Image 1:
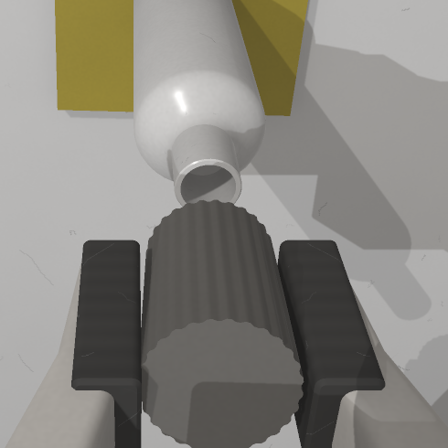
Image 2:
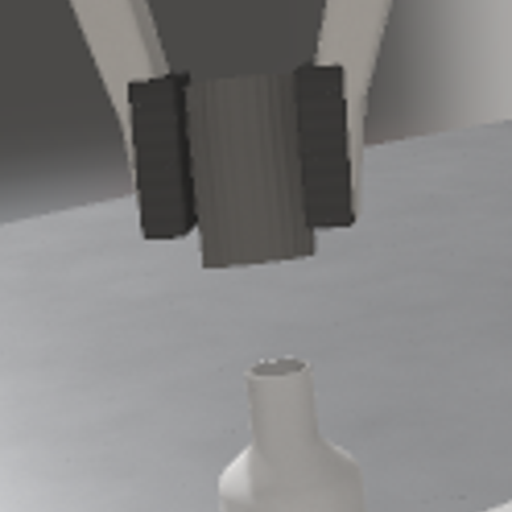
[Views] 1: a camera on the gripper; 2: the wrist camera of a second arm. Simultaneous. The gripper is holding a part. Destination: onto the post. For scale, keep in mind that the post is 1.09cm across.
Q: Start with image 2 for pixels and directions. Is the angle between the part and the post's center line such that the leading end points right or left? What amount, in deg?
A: 1 deg right

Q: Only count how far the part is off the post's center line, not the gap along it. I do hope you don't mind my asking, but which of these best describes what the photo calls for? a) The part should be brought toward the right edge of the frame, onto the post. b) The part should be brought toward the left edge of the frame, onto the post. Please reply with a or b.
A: a

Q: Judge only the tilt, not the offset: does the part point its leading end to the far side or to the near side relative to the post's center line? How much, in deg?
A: 9 deg to the near side

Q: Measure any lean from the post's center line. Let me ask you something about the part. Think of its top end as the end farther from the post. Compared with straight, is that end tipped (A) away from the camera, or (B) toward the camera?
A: A
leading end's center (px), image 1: (209, 256)
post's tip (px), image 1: (208, 188)
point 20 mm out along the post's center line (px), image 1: (219, 268)
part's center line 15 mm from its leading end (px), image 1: (214, 317)
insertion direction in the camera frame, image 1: [0.00, -0.54, 0.84]
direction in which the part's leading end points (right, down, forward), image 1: [0.05, -0.40, 0.91]
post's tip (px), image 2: (278, 367)
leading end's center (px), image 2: (260, 260)
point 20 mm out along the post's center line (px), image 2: (266, 245)
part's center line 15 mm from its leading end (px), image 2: (249, 165)
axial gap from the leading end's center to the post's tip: 17.6 mm
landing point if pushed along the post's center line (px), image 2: (270, 368)
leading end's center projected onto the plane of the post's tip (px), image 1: (200, 187)

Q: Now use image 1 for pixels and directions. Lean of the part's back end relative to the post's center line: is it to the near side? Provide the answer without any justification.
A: yes

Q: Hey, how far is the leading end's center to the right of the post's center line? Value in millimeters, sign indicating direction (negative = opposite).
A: -1.2

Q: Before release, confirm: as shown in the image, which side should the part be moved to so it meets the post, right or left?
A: Right

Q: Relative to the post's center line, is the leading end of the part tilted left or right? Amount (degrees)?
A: 1 deg right

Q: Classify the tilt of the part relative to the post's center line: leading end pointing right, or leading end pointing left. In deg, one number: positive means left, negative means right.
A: -1
